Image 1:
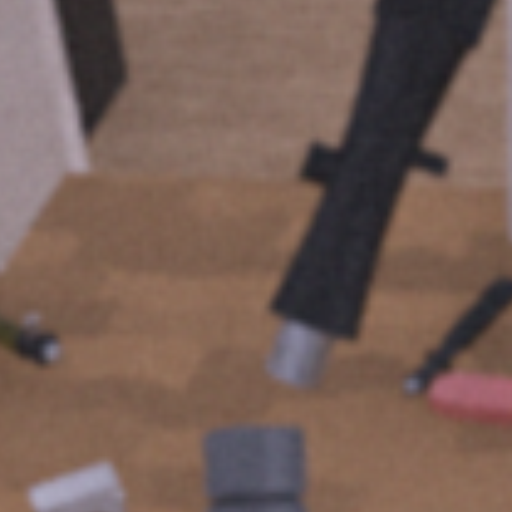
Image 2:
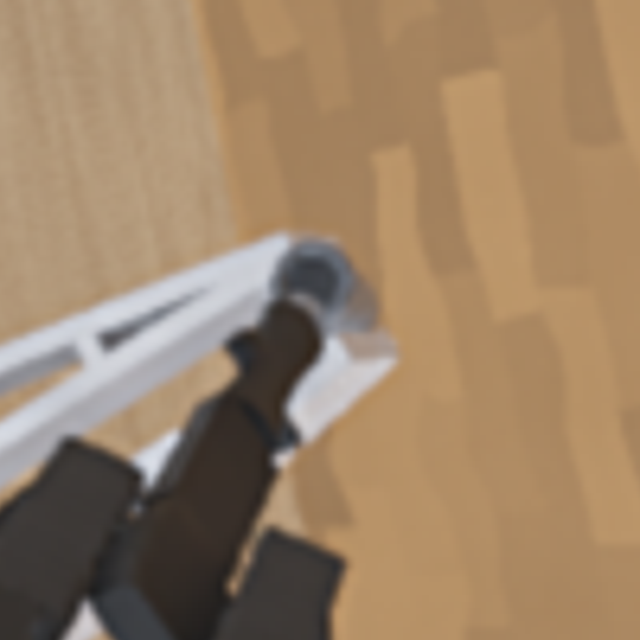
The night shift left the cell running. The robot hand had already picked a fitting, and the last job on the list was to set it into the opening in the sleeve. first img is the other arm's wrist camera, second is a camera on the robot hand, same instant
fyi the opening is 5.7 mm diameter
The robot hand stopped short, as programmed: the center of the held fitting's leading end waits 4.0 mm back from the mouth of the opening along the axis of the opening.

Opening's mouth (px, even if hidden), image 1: [253, 430]
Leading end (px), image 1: [291, 379]
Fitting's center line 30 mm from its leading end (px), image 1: [421, 35]
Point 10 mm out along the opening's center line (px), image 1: [249, 317]
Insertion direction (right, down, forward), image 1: [0.03, 1.00, -0.02]
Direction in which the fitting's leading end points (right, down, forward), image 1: [-0.33, 0.91, 0.27]
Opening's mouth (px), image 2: [311, 282]
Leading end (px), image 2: [300, 317]
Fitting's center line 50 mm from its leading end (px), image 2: [190, 535]
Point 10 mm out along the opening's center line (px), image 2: [296, 269]
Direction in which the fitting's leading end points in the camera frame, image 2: [-0.01, -0.35, 0.94]
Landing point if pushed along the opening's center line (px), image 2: [305, 321]
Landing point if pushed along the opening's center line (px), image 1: [292, 425]

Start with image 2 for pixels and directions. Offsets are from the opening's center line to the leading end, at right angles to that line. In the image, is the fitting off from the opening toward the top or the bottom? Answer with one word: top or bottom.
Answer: bottom

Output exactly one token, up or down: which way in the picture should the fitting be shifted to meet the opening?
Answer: up

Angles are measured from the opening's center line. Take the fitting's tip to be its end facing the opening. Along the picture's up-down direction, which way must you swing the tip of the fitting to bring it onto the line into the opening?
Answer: Downward

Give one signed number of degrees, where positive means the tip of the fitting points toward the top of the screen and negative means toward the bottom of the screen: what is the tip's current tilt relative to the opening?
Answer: 27

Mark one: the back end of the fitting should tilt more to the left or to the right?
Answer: right

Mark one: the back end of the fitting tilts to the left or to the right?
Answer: left
